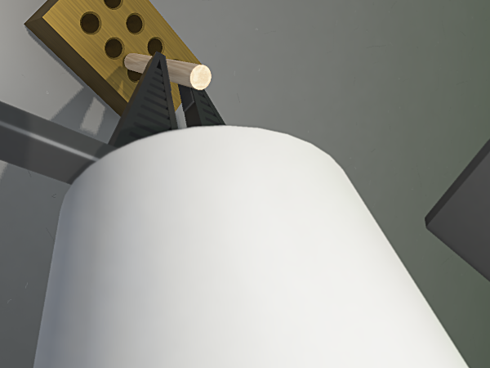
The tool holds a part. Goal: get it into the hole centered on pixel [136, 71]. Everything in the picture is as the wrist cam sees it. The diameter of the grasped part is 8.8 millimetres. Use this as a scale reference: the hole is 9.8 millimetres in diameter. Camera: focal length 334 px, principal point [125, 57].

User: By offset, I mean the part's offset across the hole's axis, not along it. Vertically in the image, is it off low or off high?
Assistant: High
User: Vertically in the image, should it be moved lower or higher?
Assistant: Lower
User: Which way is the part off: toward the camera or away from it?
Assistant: Toward the camera, 5.0 mm.
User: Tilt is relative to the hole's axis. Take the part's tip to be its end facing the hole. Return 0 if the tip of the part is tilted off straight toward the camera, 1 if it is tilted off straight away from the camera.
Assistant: 1
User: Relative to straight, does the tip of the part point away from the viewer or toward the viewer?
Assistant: away
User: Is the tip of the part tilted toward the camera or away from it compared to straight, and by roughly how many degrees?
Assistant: Away from the camera, 5°
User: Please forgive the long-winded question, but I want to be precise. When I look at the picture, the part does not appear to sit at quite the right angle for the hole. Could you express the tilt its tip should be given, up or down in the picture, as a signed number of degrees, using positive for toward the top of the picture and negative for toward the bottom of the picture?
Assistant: -5°
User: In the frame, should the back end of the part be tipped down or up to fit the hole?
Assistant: up
